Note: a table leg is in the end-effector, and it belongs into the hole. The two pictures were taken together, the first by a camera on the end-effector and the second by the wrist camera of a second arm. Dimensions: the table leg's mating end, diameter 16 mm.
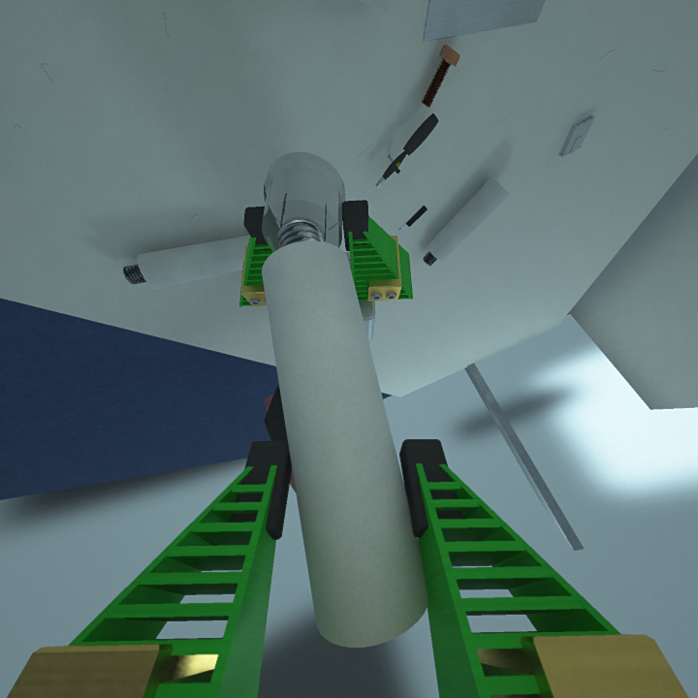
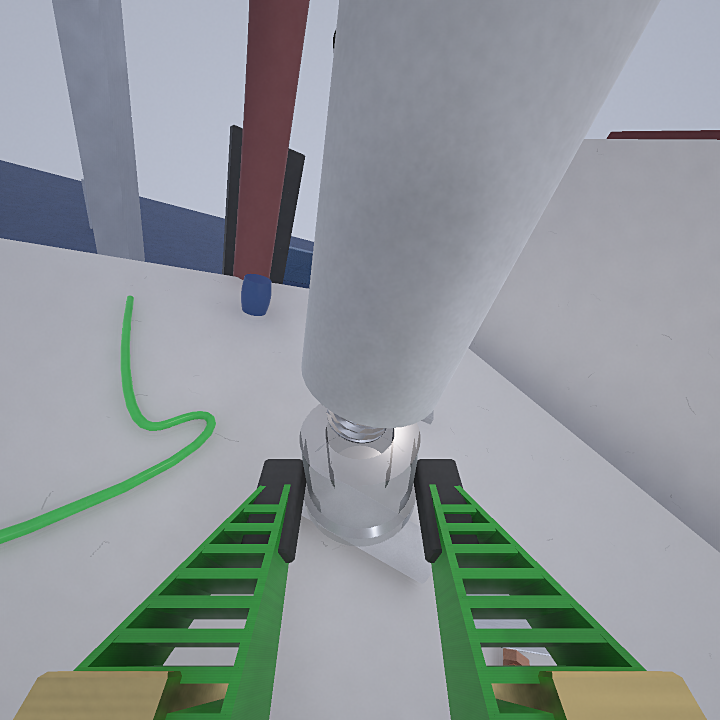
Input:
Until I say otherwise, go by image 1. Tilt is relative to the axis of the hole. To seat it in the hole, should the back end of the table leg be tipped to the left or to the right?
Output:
left
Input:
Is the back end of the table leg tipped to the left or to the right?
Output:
right
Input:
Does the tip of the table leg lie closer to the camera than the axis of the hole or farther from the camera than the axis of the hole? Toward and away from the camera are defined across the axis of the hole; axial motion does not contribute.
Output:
Closer
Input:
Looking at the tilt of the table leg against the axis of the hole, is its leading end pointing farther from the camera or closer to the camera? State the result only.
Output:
Closer
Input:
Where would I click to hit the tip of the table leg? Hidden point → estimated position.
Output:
(299, 234)
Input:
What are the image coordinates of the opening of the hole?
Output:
(302, 236)
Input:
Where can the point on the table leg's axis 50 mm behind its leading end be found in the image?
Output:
(325, 365)
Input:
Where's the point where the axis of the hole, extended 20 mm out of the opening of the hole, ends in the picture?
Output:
(299, 279)
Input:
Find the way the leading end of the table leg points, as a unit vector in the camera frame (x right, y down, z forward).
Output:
[-0.22, -0.93, 0.30]
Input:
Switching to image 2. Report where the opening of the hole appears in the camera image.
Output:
(359, 429)
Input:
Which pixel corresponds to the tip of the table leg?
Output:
(357, 417)
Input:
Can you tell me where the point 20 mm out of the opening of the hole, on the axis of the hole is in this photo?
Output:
(359, 361)
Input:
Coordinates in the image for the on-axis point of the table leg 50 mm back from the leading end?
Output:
(429, 184)
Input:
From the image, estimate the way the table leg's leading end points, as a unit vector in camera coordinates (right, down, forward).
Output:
[-0.20, 0.76, 0.61]
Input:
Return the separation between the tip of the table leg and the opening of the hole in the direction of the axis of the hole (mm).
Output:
1.8 mm
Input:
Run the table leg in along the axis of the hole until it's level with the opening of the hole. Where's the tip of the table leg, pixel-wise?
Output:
(357, 422)
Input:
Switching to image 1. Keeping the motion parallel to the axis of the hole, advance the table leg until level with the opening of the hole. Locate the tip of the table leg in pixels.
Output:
(299, 231)
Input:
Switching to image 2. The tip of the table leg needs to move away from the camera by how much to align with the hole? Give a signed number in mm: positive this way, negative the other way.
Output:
-2.4
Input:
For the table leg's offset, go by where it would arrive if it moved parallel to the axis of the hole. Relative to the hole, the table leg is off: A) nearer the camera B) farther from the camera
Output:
B
